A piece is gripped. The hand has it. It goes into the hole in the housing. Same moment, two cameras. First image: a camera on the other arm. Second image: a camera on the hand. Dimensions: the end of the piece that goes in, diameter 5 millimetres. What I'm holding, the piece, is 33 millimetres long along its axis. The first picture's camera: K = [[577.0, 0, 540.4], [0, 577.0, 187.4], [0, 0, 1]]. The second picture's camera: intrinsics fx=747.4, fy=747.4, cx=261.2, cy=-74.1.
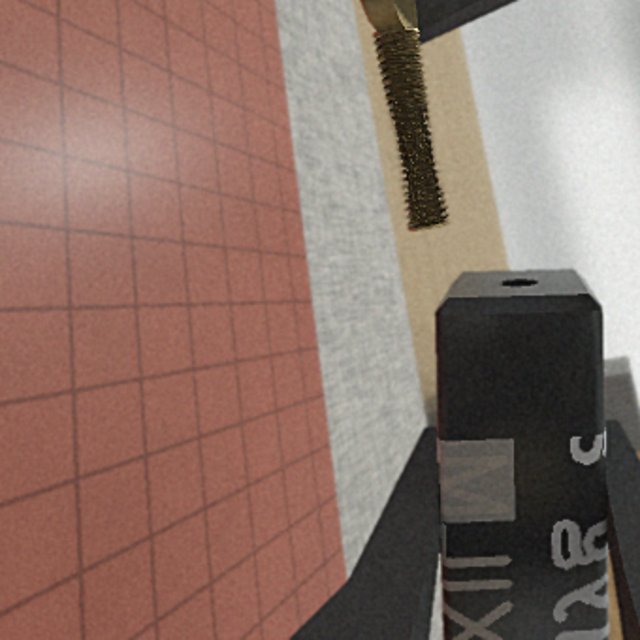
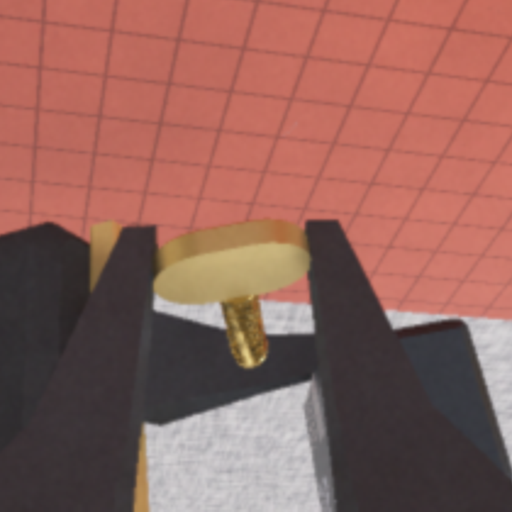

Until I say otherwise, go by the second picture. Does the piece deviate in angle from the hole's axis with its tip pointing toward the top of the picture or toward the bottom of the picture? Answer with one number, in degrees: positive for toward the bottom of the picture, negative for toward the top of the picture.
7
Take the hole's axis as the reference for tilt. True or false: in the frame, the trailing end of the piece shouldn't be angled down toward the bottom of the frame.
False
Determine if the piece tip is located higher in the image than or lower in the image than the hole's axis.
higher
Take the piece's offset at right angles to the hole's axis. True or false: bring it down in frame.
True
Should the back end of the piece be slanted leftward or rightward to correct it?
It should be slanted rightward.
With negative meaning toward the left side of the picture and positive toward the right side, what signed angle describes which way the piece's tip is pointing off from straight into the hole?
+4°
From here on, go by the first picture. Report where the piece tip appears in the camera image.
(429, 226)
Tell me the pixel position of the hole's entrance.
(518, 282)
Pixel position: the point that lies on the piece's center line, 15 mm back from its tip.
(404, 87)
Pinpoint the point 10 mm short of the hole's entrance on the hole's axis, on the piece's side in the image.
(517, 214)
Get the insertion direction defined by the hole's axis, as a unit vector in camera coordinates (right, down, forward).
[0.02, 1.00, 0.03]
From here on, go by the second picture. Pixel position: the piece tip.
(249, 348)
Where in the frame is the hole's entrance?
(408, 410)
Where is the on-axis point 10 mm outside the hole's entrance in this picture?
(420, 398)
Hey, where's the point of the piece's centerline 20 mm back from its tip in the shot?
(237, 287)
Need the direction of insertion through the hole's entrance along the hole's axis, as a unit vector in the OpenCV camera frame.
[-0.01, 0.65, 0.76]
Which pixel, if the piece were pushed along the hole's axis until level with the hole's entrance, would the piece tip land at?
(249, 364)
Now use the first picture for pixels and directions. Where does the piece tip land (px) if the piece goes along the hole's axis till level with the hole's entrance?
(432, 323)
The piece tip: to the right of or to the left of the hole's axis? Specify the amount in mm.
10.8 mm left
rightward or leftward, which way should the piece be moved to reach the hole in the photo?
rightward
